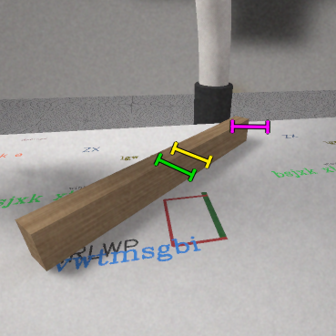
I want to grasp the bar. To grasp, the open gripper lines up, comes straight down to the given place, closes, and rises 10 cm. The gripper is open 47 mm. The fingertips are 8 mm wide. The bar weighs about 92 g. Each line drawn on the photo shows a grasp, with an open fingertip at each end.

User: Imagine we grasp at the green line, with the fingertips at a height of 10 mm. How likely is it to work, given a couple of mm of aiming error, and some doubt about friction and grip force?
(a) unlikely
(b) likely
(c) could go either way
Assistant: b
